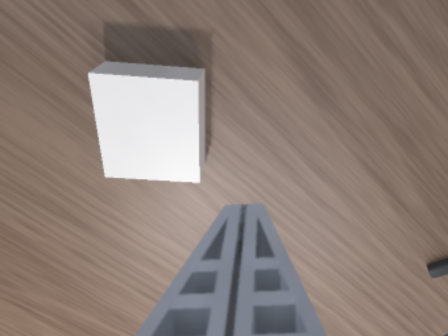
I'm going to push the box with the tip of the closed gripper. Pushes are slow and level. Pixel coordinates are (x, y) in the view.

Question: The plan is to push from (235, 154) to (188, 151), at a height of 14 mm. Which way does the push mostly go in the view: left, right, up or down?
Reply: left

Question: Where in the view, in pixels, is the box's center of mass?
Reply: (153, 123)

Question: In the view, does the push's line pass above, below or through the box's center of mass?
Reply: Below it

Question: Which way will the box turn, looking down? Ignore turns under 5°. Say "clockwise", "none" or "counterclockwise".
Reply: clockwise
